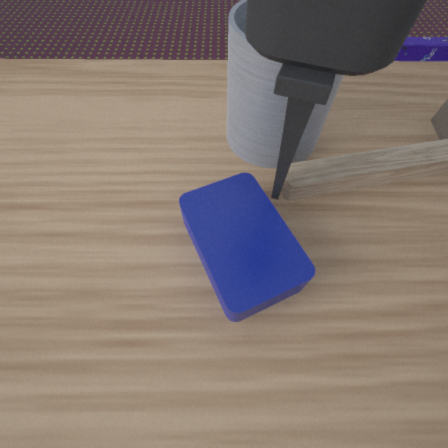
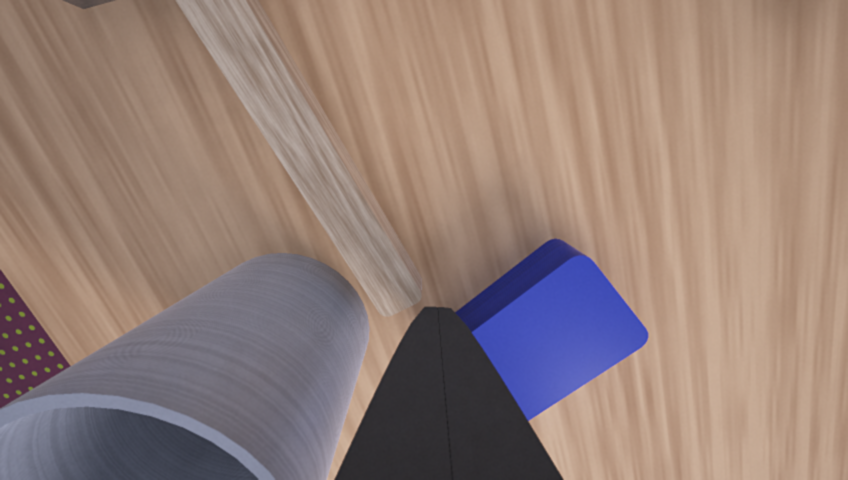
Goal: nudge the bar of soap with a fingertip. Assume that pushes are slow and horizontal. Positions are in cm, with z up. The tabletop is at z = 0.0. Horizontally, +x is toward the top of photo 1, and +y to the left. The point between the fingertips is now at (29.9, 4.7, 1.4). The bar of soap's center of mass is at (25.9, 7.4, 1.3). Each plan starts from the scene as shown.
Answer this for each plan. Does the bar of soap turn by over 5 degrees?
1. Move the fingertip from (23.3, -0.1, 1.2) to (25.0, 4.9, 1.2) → Yes.
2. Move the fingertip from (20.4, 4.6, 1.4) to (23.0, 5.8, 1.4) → No.
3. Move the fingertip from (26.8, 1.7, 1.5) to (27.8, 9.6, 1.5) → Yes.
